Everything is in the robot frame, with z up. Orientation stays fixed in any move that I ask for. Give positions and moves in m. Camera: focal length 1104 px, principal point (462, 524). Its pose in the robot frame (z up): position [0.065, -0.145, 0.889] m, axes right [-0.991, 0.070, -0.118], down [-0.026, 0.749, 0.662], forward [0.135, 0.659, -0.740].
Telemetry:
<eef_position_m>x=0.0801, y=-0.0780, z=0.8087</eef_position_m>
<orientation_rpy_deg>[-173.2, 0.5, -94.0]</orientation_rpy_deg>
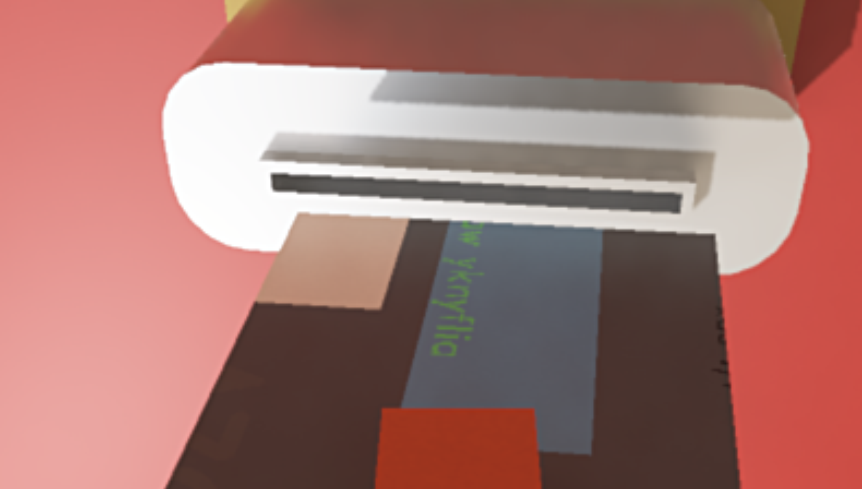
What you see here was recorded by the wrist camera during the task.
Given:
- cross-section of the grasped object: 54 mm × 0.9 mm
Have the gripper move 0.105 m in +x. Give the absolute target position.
x=0.1851, y=-0.0780, z=0.8087
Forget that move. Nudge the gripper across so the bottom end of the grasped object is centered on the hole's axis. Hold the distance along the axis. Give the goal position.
x=0.0850, y=-0.0784, z=0.8087
